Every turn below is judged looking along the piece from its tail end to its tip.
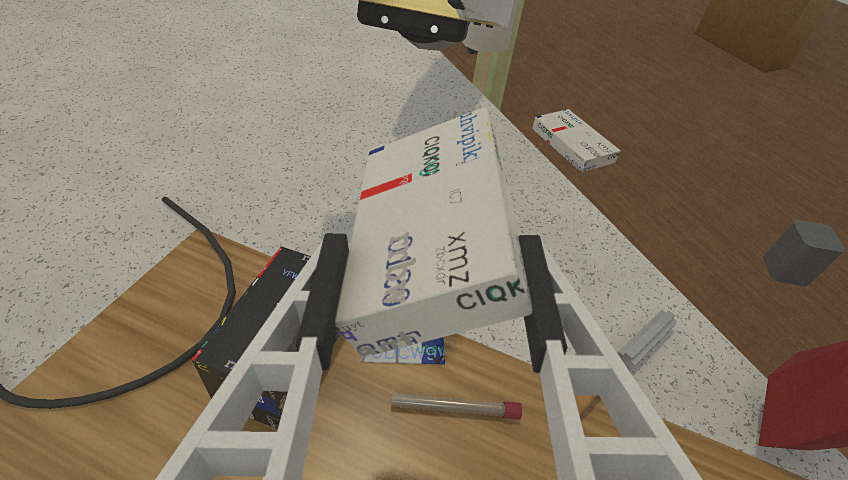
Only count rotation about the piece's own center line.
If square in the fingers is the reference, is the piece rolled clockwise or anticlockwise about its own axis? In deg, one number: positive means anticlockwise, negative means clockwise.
23
